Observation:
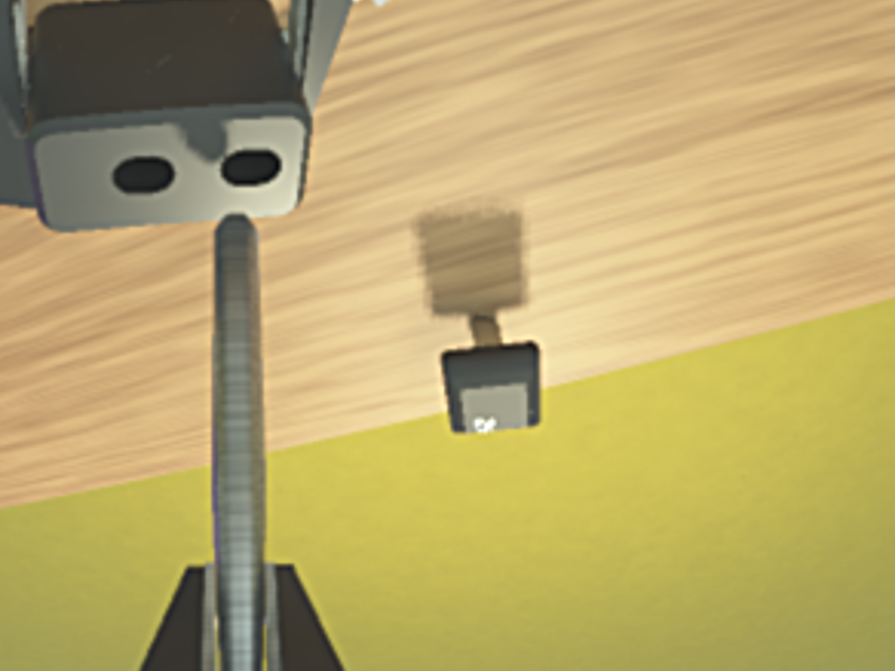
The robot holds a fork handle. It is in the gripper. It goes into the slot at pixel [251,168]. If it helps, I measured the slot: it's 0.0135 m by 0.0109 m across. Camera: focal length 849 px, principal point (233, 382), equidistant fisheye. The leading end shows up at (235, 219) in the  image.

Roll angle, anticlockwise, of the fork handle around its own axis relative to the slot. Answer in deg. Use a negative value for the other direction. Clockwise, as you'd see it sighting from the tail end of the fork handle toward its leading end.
6

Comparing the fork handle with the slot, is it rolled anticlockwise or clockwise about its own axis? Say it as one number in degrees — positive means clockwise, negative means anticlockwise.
-6

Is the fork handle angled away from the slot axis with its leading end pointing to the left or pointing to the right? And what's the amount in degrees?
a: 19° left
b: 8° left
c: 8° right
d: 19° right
c

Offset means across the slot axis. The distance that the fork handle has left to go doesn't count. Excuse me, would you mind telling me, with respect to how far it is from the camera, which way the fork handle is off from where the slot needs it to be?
Too far from the camera

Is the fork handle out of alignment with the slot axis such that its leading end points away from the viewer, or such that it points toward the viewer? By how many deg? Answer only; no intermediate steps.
toward, 1°

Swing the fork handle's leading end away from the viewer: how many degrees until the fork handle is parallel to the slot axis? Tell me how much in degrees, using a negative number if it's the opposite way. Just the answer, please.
1

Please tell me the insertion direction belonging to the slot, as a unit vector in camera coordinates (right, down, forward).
[-0.14, -0.82, 0.56]

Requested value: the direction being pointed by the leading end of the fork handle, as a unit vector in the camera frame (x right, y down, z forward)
[-0.01, -0.85, 0.53]

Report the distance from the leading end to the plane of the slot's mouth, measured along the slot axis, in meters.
0.0085 m

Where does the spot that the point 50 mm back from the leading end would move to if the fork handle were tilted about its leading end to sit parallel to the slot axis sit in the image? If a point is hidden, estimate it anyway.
(274, 418)

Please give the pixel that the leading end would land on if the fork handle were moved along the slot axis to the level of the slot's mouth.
(230, 192)

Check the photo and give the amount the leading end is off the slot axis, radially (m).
0.0080 m
